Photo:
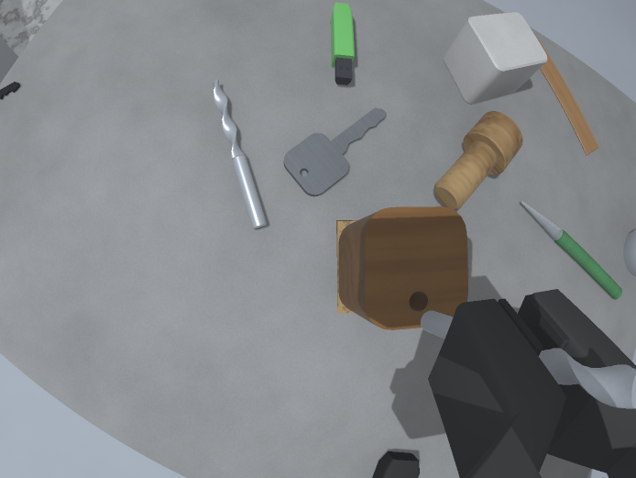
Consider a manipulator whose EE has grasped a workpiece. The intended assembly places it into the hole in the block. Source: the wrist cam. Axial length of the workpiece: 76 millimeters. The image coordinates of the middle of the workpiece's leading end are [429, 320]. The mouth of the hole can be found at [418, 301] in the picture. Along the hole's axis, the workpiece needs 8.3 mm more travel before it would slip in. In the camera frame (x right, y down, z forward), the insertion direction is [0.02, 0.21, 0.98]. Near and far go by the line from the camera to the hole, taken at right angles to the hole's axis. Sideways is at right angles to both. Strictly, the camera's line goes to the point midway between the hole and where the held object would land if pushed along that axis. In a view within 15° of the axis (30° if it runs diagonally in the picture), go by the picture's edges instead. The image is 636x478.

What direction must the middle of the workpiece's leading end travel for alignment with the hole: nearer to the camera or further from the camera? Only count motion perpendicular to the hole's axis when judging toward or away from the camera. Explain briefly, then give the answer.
Leading end at [429, 320], hole at [418, 301]
Gap along the axis ≈ 8.3 mm
Pushed straight in, it lands at [419, 317]
Its miss has a component of 5.5 px further from the camera
Scale that way ≈ 2.67 px/mm
Offset = 5.5 / 2.67 = 2.1 mm
So: nearer
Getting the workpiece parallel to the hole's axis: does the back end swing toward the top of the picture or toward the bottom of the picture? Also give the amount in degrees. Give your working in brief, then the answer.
Leading end at [429, 320]
50 mm back along its center line: [533, 358]
If it were straight, that would be at [527, 352]
The difference has a component of 4.3 px toward the bottom of the picture
At about 5.16 px/mm, that's 4.3 / 5.16 = 0.8 mm
Its back end leans asin(0.8 / 50) = 1° that way, so its leading end points toward the top of the picture
So: up, 1 degree
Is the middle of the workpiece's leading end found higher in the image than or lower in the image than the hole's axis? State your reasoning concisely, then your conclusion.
Leading end at [429, 320], hole at [418, 301]
Gap along the axis ≈ 8.3 mm
Pushed straight in, it lands at [419, 317]
Its miss has a component of 14.9 px toward the bottom of the picture
Scale that way ≈ 3.03 px/mm
Offset = 14.9 / 3.03 = 4.9 mm
So: lower
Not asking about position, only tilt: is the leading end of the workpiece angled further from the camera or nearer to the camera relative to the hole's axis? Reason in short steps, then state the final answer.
Leading end at [429, 320]
50 mm back along its center line: [533, 358]
If it were straight, that would be at [527, 352]
The difference has a component of 8.2 px further from the camera
At about 3.47 px/mm, that's 8.2 / 3.47 = 2.4 mm
Its back end leans asin(2.4 / 50) = 3° that way, so its leading end points nearer to the camera
So: nearer
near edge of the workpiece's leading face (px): [422, 318]
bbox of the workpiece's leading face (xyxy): [421, 312, 436, 328]
